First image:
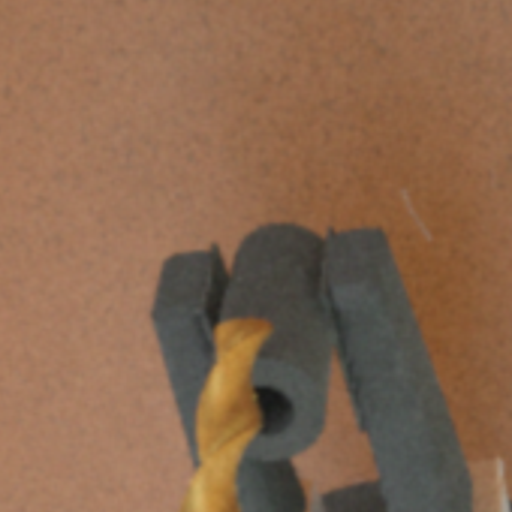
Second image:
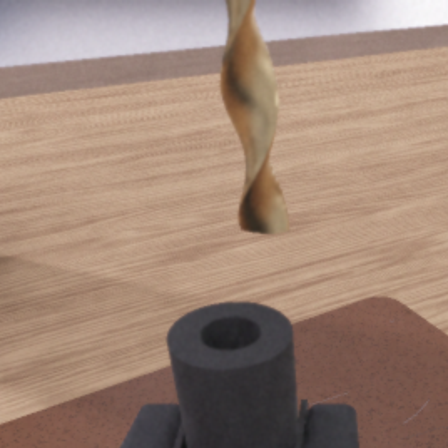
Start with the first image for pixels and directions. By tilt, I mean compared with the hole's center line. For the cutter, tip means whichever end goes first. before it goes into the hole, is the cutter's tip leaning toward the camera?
yes
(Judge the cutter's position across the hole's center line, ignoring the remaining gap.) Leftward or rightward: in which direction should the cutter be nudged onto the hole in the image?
Rightward
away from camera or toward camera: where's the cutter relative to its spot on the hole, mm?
toward camera, 16 mm
